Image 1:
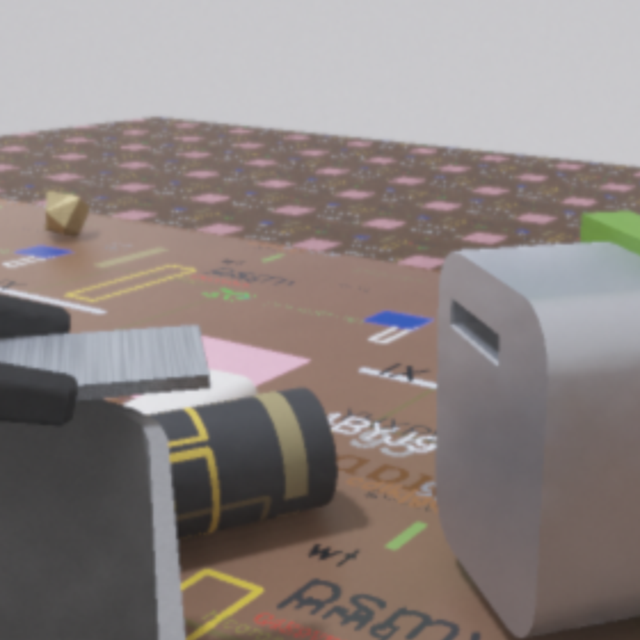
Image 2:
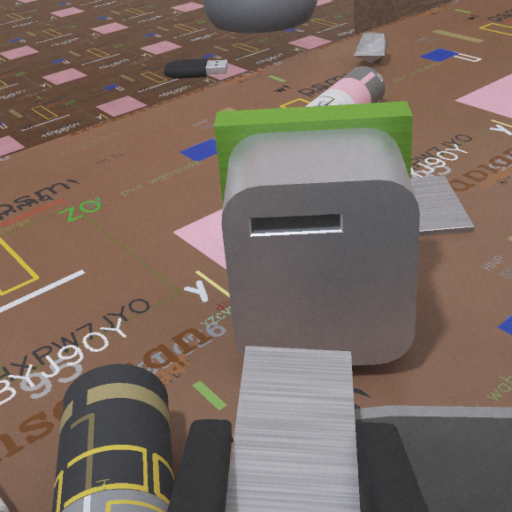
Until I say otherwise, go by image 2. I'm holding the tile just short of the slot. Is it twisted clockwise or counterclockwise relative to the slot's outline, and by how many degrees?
Clockwise, 4 degrees.

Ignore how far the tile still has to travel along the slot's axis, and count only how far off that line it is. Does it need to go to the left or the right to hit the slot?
right

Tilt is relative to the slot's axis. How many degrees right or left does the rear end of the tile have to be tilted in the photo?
3° right.

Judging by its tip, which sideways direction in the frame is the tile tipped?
Right
